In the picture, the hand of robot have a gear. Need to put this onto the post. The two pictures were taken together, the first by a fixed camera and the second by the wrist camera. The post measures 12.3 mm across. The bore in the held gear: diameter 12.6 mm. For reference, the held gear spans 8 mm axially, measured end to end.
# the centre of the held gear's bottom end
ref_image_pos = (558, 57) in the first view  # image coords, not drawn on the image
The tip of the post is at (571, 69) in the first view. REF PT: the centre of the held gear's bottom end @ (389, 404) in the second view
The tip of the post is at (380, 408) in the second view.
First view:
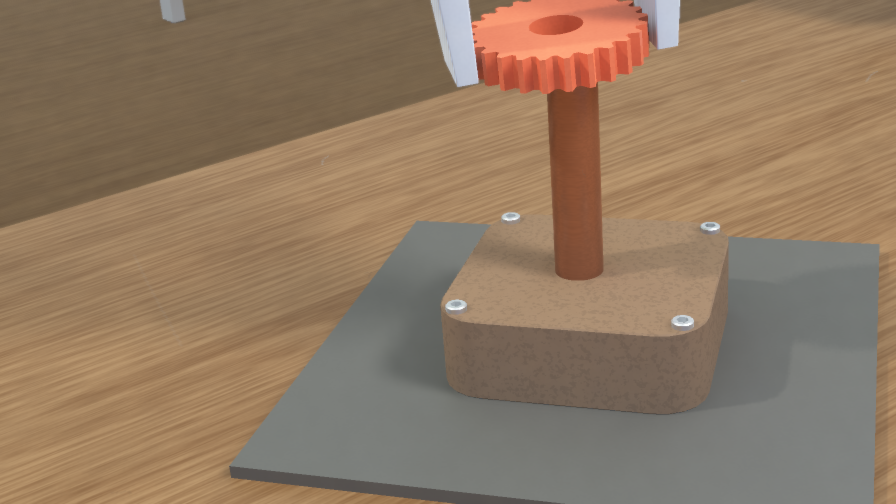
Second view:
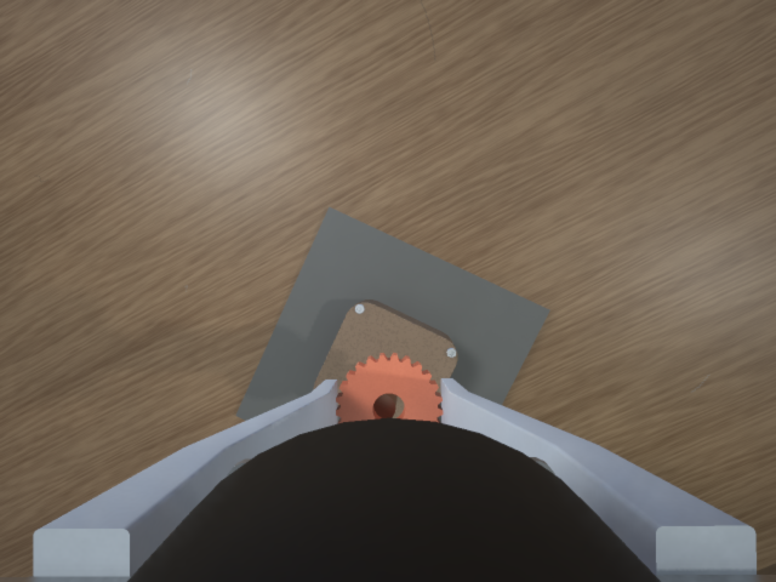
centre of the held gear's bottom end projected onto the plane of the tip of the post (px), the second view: (389, 400)
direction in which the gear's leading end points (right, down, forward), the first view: [0.13, 0.86, 0.49]
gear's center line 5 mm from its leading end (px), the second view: (389, 407)
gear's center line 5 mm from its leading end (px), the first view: (557, 36)

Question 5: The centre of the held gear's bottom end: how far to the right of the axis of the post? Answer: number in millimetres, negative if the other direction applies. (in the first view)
-2.9

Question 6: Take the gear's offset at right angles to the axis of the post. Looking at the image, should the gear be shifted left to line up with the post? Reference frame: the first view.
No
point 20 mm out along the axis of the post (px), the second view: (376, 426)

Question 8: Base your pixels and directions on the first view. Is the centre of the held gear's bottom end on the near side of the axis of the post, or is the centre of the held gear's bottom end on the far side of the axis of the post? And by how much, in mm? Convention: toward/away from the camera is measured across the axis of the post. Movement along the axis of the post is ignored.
near side, 4.0 mm

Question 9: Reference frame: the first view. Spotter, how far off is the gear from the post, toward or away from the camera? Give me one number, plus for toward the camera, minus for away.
+4.0 mm

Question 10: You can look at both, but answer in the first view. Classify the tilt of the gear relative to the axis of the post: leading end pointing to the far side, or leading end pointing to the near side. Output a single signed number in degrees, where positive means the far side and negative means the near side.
5.0

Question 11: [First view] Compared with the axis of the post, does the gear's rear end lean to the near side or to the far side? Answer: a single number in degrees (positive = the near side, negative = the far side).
5.0
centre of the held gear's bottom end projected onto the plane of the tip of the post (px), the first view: (559, 75)

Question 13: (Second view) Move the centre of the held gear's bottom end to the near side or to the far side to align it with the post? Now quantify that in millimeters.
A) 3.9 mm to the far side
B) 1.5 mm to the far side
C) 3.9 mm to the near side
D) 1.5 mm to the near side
A

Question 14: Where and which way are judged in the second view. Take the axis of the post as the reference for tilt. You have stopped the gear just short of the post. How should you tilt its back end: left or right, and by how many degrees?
Left, 2.8°

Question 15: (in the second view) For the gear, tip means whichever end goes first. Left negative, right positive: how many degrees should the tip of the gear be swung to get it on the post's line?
2.8°
